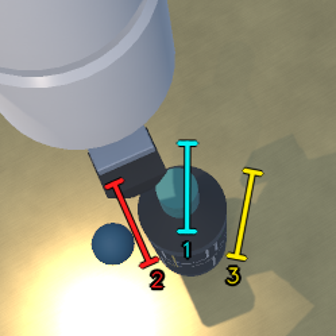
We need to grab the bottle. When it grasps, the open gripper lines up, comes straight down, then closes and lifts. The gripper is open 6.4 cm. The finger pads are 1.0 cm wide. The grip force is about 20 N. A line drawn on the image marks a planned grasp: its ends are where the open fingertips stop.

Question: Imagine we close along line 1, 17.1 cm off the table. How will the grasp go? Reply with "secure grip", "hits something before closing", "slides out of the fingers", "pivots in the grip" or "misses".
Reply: secure grip
